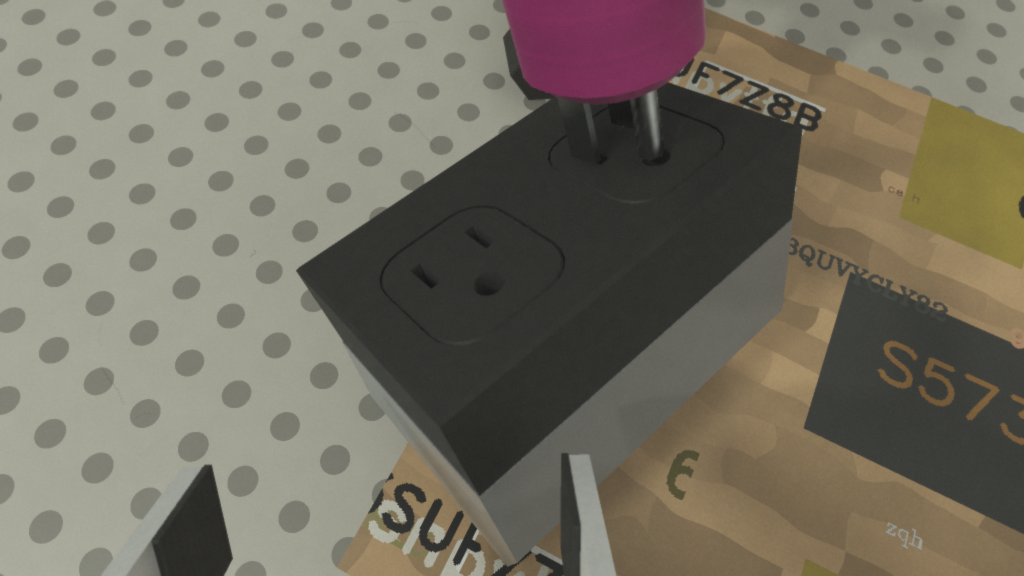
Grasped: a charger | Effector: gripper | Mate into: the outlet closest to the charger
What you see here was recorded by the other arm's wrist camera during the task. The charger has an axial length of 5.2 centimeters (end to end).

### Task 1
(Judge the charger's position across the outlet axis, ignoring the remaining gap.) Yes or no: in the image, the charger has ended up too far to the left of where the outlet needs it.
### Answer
Yes
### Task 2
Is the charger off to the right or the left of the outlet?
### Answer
It's off to the left.
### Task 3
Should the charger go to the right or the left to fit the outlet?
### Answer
It should go to the right.
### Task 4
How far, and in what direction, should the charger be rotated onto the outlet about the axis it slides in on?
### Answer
6 degrees clockwise
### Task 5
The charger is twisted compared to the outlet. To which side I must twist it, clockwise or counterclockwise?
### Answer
Clockwise
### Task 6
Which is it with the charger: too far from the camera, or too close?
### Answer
Too close to the camera, 2.1 mm.
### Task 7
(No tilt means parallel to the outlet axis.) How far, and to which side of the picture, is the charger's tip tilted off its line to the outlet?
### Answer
3° to the right
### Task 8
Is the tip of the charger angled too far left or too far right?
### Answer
Too far right
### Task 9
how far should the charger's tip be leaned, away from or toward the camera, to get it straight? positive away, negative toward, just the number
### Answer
+3°
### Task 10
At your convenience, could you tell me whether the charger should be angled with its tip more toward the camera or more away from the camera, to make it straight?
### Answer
Away
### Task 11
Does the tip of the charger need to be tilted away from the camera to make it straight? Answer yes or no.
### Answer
yes
